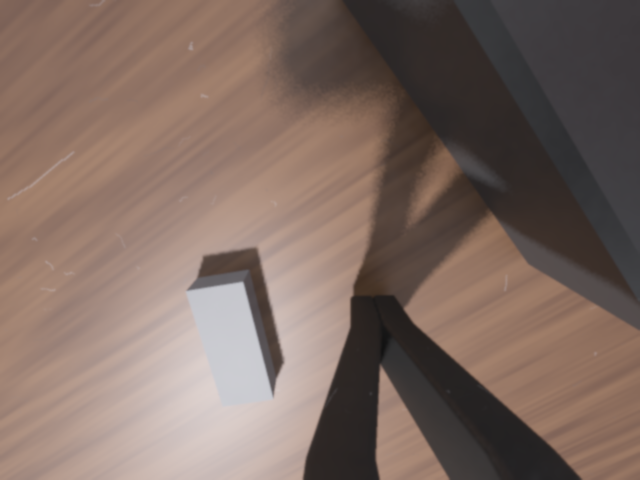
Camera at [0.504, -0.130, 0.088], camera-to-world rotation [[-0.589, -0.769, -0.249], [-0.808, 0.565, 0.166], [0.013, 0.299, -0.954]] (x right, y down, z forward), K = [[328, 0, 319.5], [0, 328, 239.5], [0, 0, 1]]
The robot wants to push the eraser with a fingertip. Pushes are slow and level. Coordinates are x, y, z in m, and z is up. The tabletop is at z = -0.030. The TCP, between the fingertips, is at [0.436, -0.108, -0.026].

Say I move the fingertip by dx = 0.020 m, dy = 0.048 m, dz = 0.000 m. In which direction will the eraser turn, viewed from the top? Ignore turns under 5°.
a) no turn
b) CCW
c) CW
c

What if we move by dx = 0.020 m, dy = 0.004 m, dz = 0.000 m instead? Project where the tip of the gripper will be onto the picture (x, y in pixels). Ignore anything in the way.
[333, 285]
